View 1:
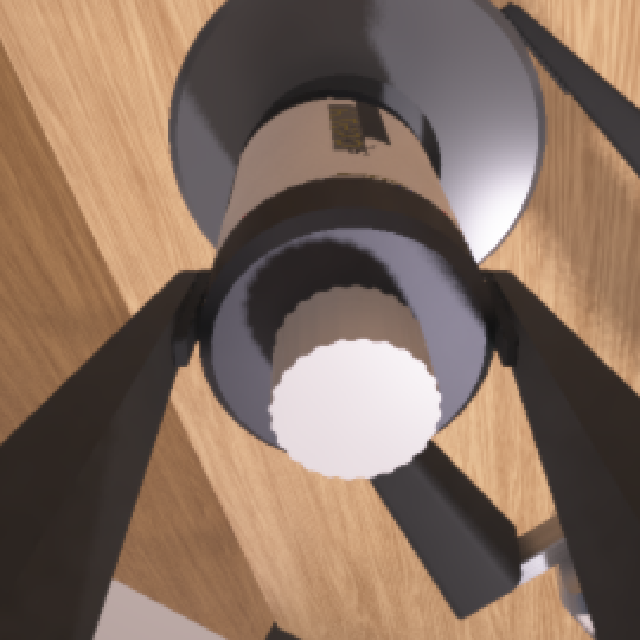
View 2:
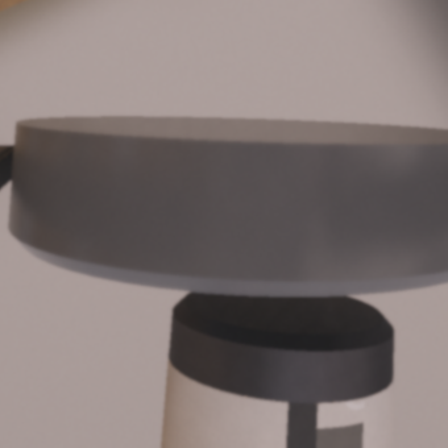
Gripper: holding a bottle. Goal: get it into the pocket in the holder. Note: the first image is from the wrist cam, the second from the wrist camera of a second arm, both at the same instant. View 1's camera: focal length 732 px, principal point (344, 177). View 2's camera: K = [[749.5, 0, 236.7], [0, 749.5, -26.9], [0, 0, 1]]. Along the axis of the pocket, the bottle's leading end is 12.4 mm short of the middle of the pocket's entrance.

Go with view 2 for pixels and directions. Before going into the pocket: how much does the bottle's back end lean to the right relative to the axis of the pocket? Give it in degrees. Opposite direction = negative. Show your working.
Leading end at (282, 305)
20 mm back along its center line: (276, 425)
If it were straight, that would be at (280, 423)
The difference has a component of 4.2 px to the left
At about 5.63 px/mm, that's 4.2 / 5.63 = 0.7 mm
Its back end leans asin(0.7 / 20) = 2° that way, so its leading end points to the right
So: -2

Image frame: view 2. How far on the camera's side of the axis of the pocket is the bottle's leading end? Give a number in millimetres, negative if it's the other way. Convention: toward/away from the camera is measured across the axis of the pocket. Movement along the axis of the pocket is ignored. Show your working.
View 2: leading end at (282, 305), pocket at (284, 238)
View 1: leading end at (332, 179), pocket at (344, 170)
Let g be the gap along the axis, d the offset away from view 2's camera, and s the offset to the right in view 2
s ≈ -0.1 mm
In view 2 it looks 11.5 mm out along the axis: 0.98 g - 0.18 d = 11.5
In view 1 it looks -2.5 mm across the axis (right is positive): -0.72 d - 0.69 s = -2.5
Solving: g = 12.4 mm, d = 3.6 mm
So: -3.6

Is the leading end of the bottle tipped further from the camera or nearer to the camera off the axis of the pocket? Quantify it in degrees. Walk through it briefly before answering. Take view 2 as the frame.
Leading end at (282, 305)
20 mm back along its center line: (276, 425)
If it were straight, that would be at (280, 423)
The difference has a component of 1.8 px nearer to the camera
At about 2.44 px/mm, that's 1.8 / 2.44 = 0.7 mm
Its back end leans asin(0.7 / 20) = 2° that way, so its leading end points further from the camera
So: further, 2 deg

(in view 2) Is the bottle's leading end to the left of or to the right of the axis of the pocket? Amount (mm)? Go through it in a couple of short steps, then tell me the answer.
Leading end at (282, 305), pocket at (284, 238)
Gap along the axis ≈ 12.4 mm
Pushed straight in, it lands at (284, 234)
Its miss has a component of 0.4 px to the left
Scale that way ≈ 5.48 px/mm
Offset = 0.4 / 5.48 = 0.1 mm
So: left, 0.1 mm
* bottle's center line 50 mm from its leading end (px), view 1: (344, 301)
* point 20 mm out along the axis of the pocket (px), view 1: (344, 204)
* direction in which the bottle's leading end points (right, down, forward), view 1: [-0.05, -0.36, 0.93]
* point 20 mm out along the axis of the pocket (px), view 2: (282, 356)
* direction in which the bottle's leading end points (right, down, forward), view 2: [0.07, -0.98, 0.19]
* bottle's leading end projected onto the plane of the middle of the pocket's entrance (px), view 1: (333, 159)

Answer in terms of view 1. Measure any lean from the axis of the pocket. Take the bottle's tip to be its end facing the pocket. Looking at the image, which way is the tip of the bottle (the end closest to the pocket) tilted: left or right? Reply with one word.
left

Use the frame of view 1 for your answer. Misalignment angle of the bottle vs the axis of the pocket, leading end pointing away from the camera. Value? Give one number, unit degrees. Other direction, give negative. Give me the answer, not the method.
0
